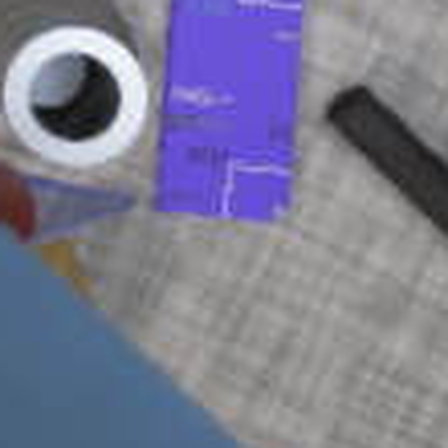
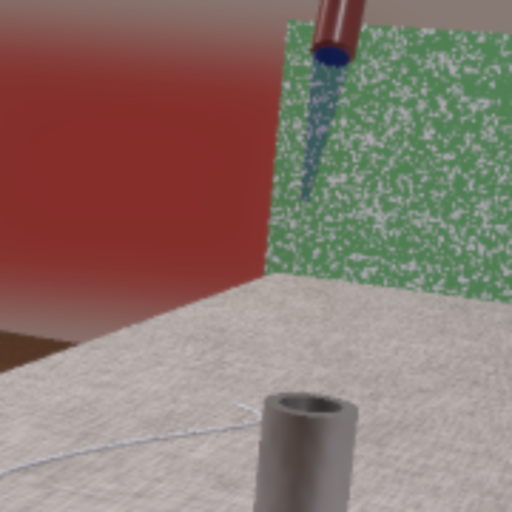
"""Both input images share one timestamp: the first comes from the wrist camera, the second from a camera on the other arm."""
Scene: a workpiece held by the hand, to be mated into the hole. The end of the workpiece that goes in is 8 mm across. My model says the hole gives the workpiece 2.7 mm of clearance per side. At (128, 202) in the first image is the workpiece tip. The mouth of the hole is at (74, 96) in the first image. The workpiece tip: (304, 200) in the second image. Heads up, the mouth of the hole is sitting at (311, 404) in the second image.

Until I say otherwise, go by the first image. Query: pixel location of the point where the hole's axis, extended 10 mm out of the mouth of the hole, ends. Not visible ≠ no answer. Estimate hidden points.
(85, 107)
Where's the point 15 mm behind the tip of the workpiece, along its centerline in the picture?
(75, 206)
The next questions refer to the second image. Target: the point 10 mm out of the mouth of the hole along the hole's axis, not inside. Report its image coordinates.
(315, 358)
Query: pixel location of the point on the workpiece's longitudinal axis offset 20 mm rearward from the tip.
(320, 115)
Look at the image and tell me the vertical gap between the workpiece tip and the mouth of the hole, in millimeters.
42.4
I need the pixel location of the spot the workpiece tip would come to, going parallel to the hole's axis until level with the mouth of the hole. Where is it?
(284, 402)
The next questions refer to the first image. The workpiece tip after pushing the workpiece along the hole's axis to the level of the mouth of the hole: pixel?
(71, 134)
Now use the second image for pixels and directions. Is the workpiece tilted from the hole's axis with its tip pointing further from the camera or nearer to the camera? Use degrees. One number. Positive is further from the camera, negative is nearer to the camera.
-31
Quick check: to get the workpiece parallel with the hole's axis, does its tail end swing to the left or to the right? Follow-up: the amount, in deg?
5° left
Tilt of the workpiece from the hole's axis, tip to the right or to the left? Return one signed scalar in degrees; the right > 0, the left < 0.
-5
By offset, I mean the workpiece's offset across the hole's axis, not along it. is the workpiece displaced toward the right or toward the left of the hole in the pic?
toward the left
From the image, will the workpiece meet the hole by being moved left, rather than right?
No
